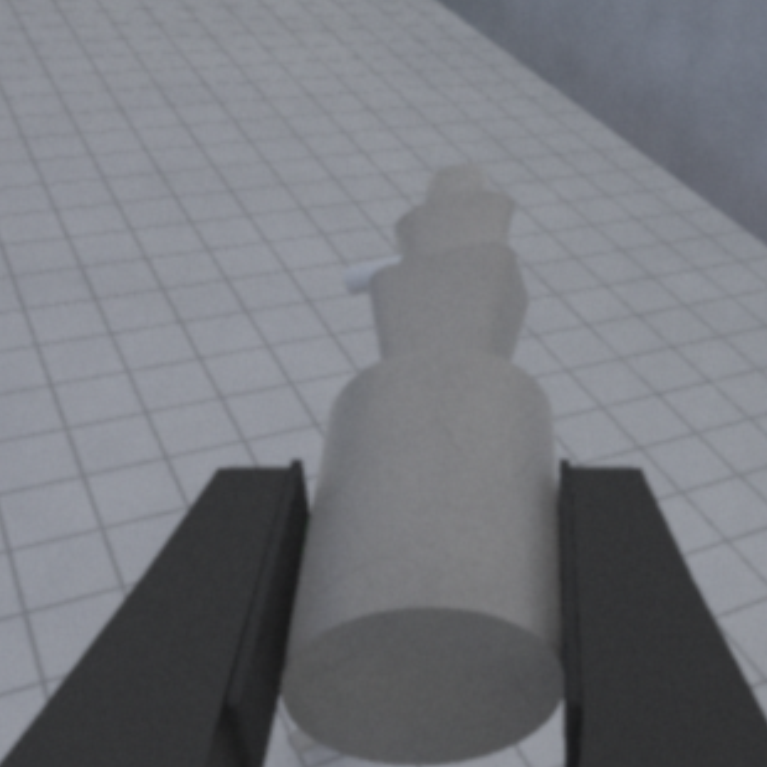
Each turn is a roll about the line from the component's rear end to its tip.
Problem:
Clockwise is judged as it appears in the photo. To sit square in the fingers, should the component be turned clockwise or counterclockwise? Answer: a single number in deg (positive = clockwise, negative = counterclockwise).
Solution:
15

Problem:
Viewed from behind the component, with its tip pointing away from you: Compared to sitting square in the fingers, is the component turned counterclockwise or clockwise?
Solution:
Counterclockwise

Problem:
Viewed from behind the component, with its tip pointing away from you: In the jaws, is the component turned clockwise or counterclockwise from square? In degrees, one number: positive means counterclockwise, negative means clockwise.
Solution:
15

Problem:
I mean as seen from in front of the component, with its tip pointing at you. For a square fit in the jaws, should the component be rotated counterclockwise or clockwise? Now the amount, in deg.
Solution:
Counterclockwise, 15 degrees
